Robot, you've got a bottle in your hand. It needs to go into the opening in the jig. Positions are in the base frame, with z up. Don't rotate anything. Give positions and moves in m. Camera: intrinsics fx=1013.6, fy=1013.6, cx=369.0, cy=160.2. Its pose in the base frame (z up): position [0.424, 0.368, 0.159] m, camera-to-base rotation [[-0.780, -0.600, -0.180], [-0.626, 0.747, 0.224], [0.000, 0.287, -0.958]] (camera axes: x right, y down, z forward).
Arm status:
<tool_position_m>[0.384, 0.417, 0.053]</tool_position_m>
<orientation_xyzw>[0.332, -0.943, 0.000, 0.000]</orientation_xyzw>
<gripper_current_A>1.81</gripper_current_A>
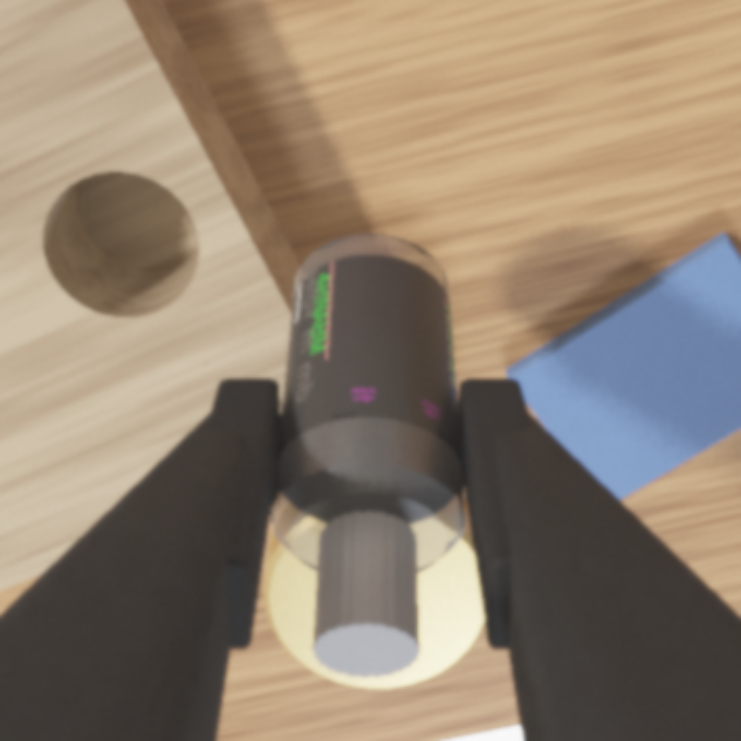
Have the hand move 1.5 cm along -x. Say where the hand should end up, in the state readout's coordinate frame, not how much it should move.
[0.369, 0.417, 0.053]
